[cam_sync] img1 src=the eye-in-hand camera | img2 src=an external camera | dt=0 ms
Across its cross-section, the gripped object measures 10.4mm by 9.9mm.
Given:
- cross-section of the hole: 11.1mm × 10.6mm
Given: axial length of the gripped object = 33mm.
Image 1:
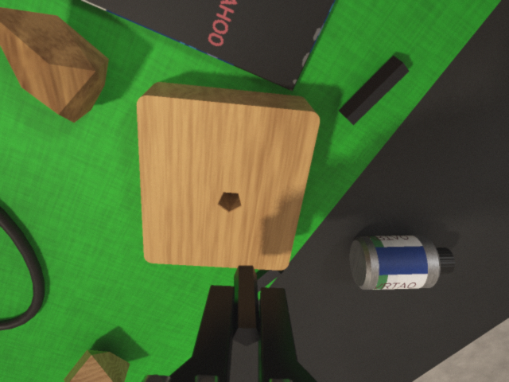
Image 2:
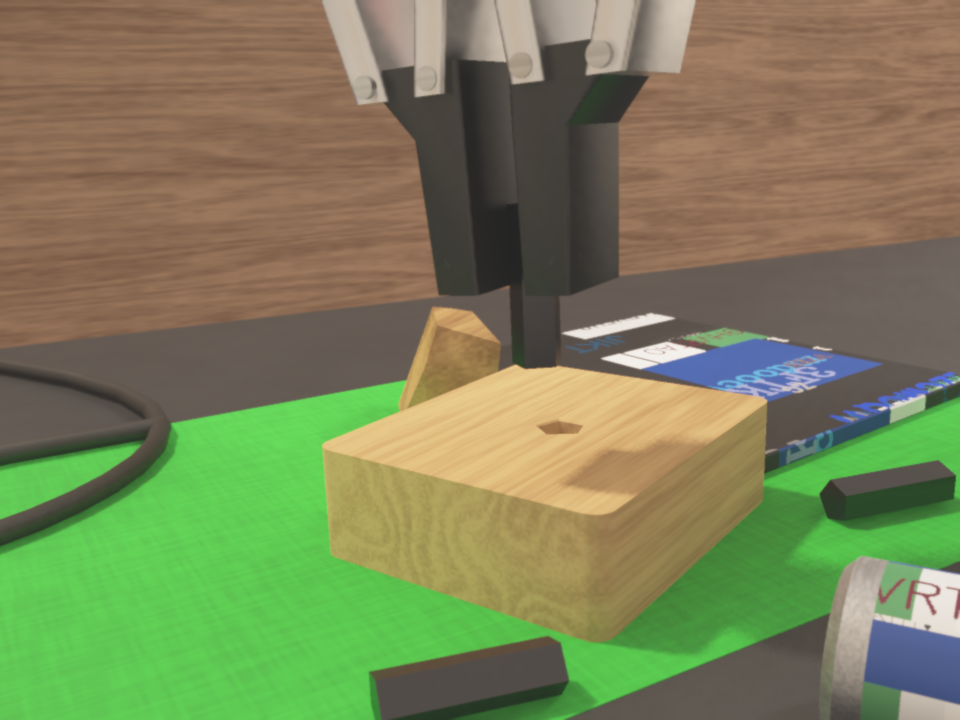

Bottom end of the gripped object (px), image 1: (245, 272)
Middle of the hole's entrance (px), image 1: (230, 201)
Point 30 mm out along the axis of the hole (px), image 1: (229, 241)
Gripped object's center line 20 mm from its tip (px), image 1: (246, 307)
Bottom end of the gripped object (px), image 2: (537, 363)
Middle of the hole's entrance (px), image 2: (560, 427)
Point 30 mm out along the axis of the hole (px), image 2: (559, 303)
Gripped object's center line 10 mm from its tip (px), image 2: (536, 316)
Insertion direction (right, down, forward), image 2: [0.03, 0.97, 0.25]
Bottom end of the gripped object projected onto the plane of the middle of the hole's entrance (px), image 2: (539, 463)
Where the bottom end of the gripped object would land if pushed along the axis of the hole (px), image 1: (243, 241)
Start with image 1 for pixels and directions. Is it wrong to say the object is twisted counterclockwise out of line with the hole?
No
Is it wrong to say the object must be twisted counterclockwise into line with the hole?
Yes
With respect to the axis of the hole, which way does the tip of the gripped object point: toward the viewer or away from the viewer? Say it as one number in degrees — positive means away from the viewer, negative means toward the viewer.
1
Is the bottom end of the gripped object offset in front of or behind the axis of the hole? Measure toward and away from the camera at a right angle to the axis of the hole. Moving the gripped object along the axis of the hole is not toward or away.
Behind
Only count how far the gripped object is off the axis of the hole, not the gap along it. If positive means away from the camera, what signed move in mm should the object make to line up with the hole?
-24.1 mm
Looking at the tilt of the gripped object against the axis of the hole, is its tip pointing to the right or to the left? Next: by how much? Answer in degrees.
1° right
